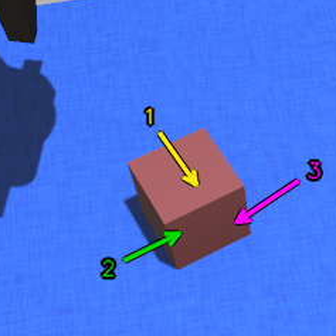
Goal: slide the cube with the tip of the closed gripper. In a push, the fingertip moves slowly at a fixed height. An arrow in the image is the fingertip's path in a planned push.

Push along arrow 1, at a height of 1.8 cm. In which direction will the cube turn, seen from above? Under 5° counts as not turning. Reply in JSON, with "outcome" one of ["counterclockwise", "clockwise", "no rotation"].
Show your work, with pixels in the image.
The push goes from [160, 133] to [195, 184].
In the image, it goes mostly down.
The center of mass is at [190, 199]. Projected to the push's height, it's at [192, 206].
The push's line passes right of the center of mass.
Pushing down, right of the center of mass, turns it clockwise.
Answer: {"outcome": "clockwise"}
